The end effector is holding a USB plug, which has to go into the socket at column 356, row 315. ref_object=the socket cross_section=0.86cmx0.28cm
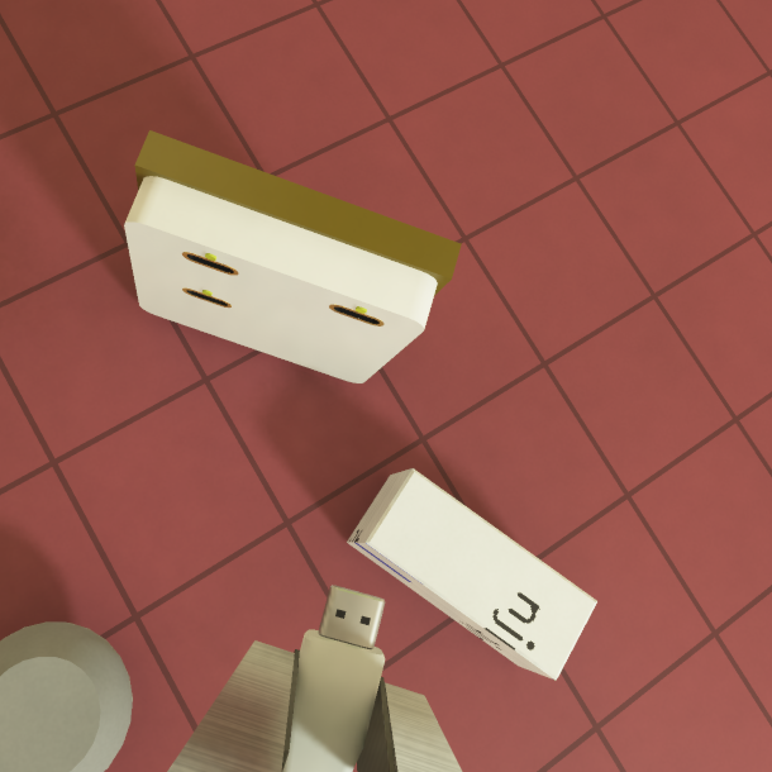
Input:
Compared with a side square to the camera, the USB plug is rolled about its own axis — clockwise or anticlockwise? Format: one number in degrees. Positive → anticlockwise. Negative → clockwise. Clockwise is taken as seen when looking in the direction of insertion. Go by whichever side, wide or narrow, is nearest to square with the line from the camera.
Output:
-7

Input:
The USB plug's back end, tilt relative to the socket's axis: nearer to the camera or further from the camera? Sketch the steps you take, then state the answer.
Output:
Tip at (358,592)
20 mm back along its center line: (321,736)
If it were straight, that would be at (316,739)
The difference has a component of 2.9 px further from the camera
At about 1.33 px/mm, that's 2.9 / 1.33 = 2.2 mm
Its back end leans asin(2.2 / 20) = 6° that way, so its tip points nearer to the camera
So: Further

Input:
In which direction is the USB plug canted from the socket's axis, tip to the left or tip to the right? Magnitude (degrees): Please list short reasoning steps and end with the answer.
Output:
Tip at (358,592)
20 mm back along its center line: (321,736)
If it were straight, that would be at (316,739)
The difference has a component of 4.6 px to the right
At about 7.27 px/mm, that's 4.6 / 7.27 = 0.6 mm
Its back end leans asin(0.6 / 20) = 2° that way, so its tip points to the left
So: 2 deg left

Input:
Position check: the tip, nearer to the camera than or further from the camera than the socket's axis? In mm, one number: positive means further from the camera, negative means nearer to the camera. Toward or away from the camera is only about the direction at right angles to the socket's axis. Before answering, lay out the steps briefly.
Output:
Tip at (358,592), socket at (356,315)
Gap along the axis ≈ 44.4 mm
Pushed straight in, it lands at (436,313)
Its miss has a component of 24.7 px nearer to the camera
Scale that way ≈ 1.92 px/mm
Offset = 24.7 / 1.92 = 12.9 mm
So: -12.9

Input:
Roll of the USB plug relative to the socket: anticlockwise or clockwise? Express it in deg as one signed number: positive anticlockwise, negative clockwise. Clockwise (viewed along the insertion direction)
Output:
5

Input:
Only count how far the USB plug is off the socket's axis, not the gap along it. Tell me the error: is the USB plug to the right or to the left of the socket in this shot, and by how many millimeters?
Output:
To the right, 12.8 millimeters

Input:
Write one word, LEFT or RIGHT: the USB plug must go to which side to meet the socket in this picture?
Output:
LEFT

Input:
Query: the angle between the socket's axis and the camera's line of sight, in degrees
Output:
72

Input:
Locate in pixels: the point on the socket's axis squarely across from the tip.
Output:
(277,566)
